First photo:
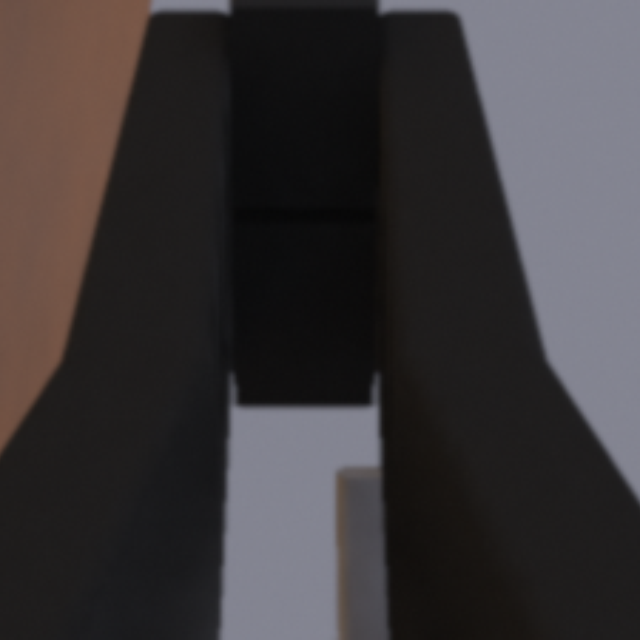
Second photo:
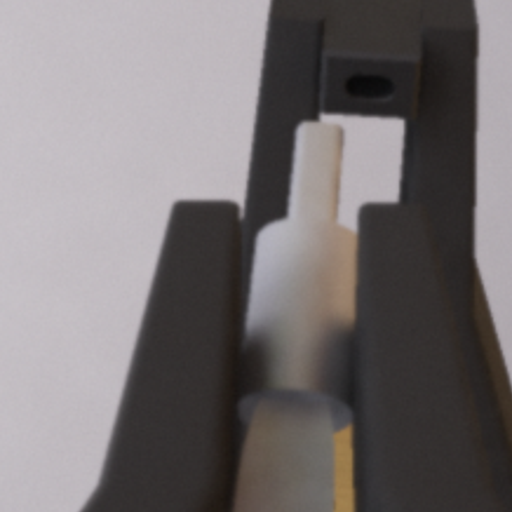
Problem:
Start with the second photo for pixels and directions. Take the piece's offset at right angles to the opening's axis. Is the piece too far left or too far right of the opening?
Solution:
left
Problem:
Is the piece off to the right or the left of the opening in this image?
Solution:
The left
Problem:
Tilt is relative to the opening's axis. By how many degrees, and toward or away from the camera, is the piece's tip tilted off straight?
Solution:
16.1 degrees, toward the camera.
